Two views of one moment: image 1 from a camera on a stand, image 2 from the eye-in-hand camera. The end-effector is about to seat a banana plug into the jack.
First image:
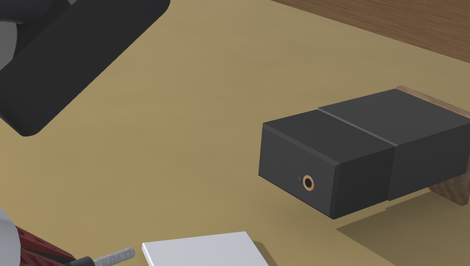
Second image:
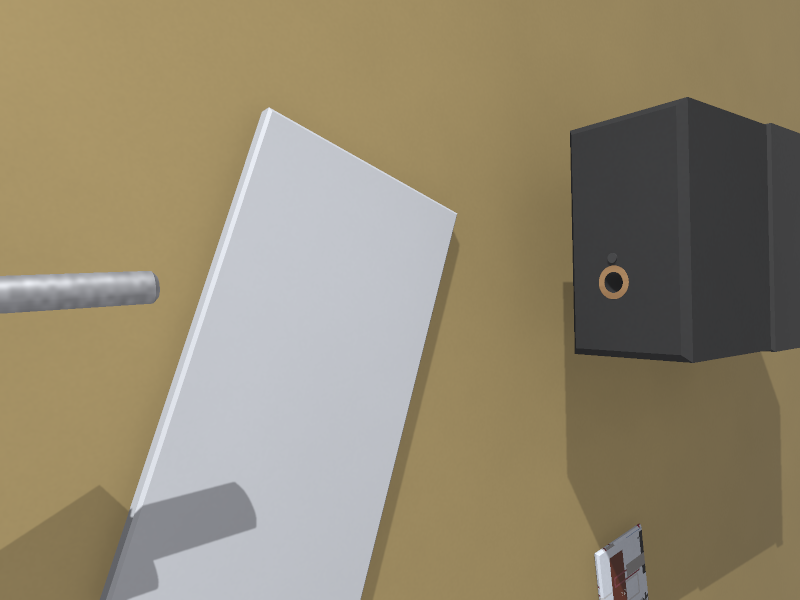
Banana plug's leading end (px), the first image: [132, 251]
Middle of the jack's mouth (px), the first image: [308, 183]
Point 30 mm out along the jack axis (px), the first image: [254, 200]
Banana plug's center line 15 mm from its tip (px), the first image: [97, 264]
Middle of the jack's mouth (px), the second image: [613, 282]
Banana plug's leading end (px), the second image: [156, 286]
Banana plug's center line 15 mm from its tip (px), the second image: [10, 294]
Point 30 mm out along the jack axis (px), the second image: [511, 283]
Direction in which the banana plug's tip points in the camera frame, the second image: [0.80, -0.07, 0.60]
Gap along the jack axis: 8.69 cm
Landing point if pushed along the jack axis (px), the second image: [590, 283]
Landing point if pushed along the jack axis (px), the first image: [307, 194]
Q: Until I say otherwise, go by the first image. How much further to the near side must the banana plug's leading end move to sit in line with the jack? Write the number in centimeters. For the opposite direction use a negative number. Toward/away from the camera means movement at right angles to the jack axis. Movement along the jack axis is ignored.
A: +0.32
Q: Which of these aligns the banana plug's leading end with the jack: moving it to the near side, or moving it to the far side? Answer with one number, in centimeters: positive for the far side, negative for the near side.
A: -0.32
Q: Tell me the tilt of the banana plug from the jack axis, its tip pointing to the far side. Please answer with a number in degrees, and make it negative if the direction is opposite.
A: +2.1
